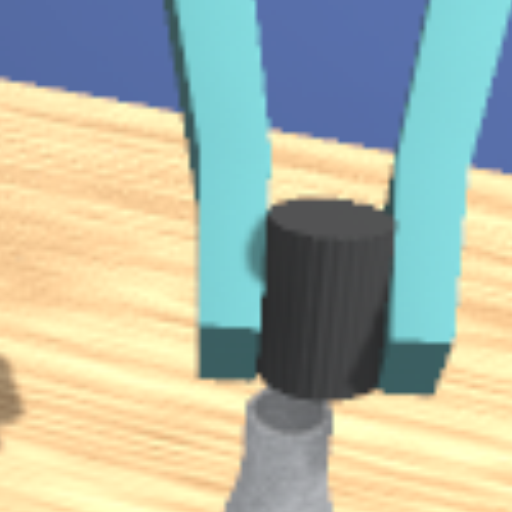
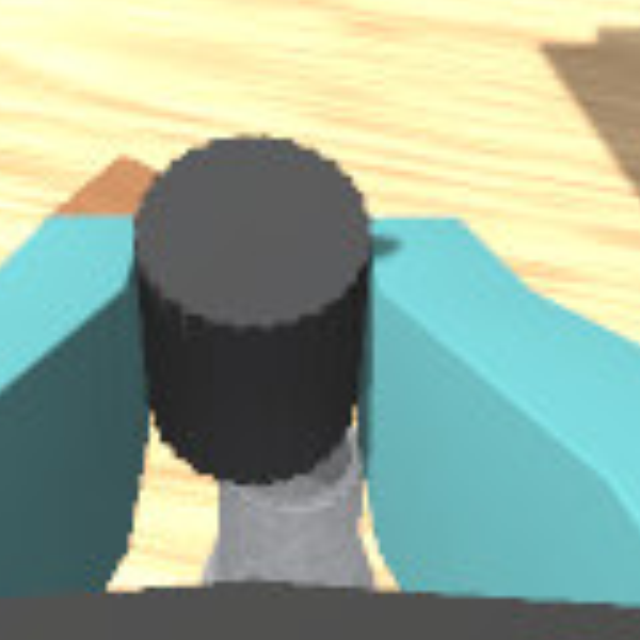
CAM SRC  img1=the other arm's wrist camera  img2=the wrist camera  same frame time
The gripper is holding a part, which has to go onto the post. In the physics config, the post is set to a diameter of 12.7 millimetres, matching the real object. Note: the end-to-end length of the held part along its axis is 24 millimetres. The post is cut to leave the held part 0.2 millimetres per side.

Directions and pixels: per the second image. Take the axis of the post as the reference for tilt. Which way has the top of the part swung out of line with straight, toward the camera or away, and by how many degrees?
Toward the camera, 11°

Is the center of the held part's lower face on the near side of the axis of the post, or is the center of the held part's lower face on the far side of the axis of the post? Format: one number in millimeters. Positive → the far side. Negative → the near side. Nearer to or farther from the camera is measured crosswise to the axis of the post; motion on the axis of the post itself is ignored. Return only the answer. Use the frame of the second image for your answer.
0.4

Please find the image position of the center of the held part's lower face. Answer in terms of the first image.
[317, 374]

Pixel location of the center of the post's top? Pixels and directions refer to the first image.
[289, 410]

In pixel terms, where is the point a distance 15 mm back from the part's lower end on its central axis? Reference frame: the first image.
[326, 276]

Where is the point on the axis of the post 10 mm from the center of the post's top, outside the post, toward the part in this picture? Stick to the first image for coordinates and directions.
[295, 353]

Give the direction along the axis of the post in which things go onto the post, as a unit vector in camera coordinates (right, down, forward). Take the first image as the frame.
[-0.05, 0.85, 0.52]

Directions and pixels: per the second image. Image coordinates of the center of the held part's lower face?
[252, 394]

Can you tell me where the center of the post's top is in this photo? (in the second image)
[291, 452]

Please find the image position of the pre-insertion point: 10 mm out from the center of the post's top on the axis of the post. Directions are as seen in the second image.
[293, 373]

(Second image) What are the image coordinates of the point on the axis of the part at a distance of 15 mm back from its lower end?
[252, 293]

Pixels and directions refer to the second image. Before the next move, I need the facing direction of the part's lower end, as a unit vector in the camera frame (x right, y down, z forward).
[0.00, 0.61, 0.79]

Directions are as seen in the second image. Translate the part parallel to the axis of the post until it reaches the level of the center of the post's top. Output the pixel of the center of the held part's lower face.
[252, 448]

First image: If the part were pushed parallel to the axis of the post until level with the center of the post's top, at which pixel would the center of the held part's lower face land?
[312, 413]
